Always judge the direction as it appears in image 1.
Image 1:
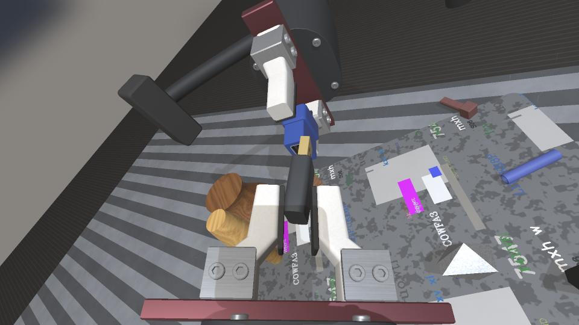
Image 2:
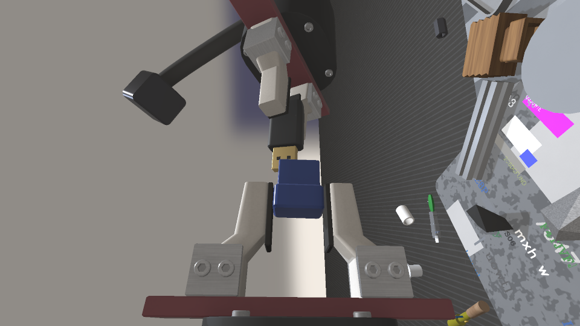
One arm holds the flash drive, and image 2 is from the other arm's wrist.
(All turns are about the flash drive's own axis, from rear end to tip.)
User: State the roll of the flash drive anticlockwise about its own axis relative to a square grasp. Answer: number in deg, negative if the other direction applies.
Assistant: +10.9
